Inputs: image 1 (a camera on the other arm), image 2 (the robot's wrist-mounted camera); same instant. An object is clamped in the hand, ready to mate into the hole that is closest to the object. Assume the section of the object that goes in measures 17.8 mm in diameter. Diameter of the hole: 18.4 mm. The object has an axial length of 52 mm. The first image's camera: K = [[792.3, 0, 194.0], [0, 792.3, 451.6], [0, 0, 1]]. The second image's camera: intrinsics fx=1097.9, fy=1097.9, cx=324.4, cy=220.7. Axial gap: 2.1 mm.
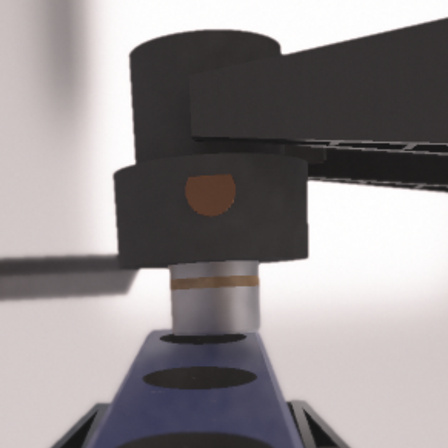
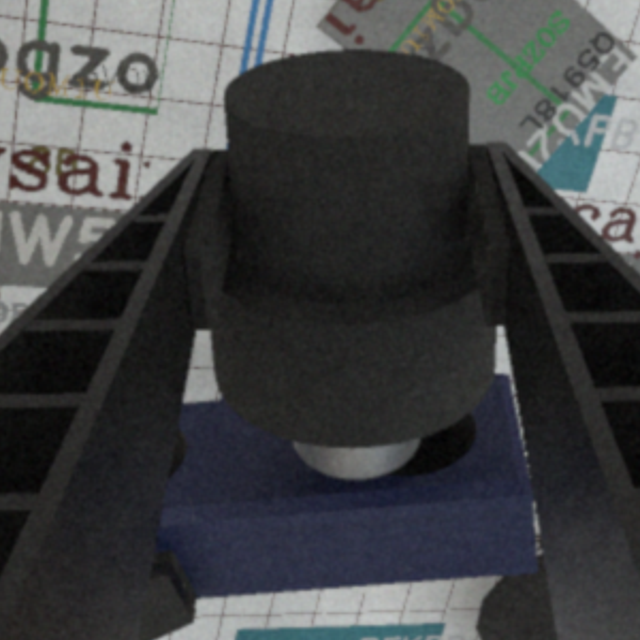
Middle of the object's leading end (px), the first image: (216, 332)
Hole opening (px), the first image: (203, 337)
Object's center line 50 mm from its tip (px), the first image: (205, 64)
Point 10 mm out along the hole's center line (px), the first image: (202, 289)
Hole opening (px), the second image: (412, 431)
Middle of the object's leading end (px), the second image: (356, 438)
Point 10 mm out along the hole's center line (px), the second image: (404, 375)
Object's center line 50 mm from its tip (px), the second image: (346, 102)
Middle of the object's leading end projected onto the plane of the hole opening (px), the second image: (358, 449)
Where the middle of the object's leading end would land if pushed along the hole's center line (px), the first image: (216, 343)

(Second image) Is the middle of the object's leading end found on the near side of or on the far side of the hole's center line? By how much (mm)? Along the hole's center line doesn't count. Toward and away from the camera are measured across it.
Near side, 2 mm

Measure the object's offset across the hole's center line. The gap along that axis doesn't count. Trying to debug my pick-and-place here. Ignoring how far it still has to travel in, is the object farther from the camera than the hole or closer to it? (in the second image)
Closer

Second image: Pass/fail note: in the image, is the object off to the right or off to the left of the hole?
Off to the left

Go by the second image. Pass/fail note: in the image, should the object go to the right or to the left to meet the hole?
To the right

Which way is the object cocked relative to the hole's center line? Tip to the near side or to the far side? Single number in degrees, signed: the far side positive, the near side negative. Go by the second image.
-1

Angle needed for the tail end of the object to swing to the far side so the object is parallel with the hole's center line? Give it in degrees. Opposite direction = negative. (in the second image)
-1

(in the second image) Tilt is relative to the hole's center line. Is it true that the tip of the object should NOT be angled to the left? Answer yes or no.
yes

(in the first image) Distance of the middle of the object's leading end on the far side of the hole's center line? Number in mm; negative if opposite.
-8

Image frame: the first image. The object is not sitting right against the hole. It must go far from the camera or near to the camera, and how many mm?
Far from the camera, by 8 mm.
